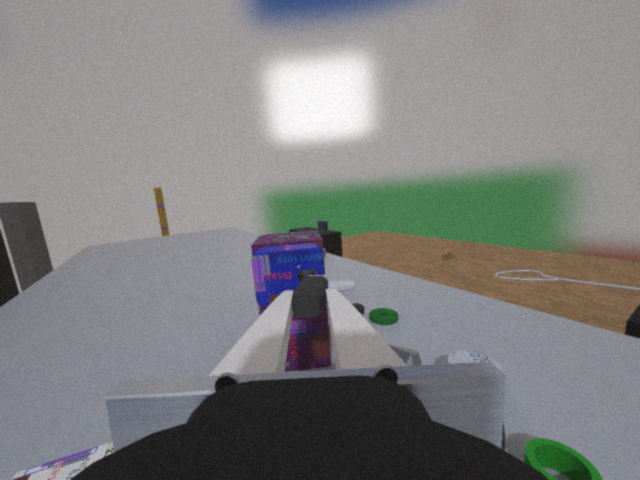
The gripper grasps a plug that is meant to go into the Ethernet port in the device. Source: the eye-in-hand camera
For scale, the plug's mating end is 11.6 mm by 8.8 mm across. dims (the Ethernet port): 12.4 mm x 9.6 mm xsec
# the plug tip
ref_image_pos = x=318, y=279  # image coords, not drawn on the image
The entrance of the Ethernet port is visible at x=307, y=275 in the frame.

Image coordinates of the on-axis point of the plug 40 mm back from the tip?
x=308, y=300
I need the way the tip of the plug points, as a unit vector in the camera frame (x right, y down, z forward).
[0.15, -0.12, 0.98]
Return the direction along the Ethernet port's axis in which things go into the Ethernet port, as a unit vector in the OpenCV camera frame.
[-0.08, -0.18, 0.98]
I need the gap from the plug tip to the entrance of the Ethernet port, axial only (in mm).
8.1 mm
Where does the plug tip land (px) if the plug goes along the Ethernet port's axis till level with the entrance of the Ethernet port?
x=317, y=276
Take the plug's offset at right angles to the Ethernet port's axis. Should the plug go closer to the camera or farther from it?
Closer
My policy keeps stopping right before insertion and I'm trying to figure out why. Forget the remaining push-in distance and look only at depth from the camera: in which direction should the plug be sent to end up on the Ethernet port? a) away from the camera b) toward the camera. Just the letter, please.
b
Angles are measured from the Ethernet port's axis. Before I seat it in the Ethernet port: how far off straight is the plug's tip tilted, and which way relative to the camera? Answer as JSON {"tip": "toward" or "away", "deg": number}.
{"tip": "away", "deg": 6}
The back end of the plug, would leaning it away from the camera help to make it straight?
Yes
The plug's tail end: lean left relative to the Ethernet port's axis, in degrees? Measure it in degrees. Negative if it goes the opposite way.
12
